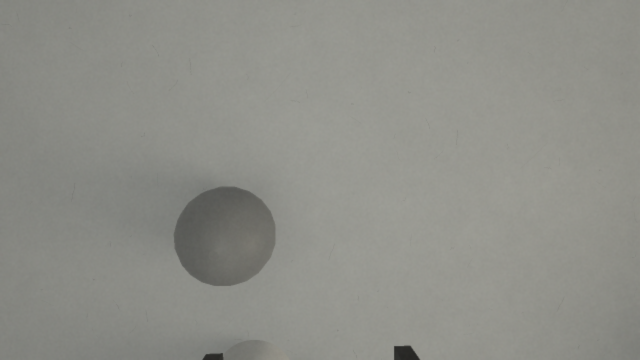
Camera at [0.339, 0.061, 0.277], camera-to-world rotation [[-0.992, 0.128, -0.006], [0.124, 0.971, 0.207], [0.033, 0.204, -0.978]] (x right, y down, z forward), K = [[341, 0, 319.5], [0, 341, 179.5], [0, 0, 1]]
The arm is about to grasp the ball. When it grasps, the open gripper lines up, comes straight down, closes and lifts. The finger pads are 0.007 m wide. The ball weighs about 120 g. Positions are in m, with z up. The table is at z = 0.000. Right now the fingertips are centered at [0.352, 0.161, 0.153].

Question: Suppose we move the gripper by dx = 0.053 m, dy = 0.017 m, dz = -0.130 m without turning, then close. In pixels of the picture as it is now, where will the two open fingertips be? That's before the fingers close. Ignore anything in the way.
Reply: [201, 268] and [290, 265]

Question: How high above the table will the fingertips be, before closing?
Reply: 0.022 m

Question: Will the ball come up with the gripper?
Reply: No.
